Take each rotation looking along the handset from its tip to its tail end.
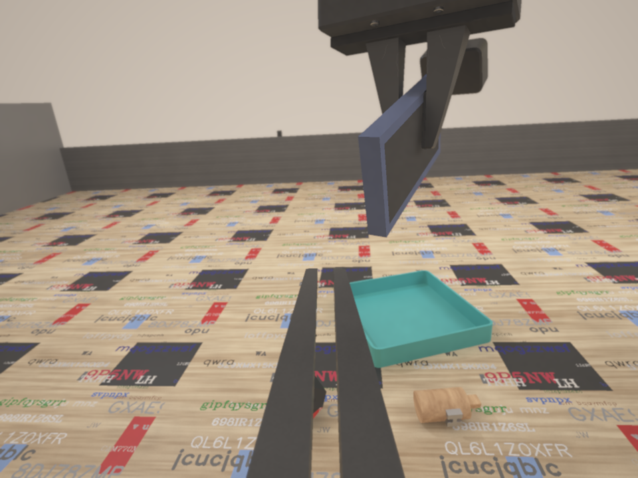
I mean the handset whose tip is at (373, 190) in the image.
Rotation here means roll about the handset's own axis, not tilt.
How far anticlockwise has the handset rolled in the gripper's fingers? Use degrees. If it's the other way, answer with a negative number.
-4
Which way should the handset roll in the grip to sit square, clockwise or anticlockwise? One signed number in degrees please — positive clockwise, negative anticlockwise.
-4
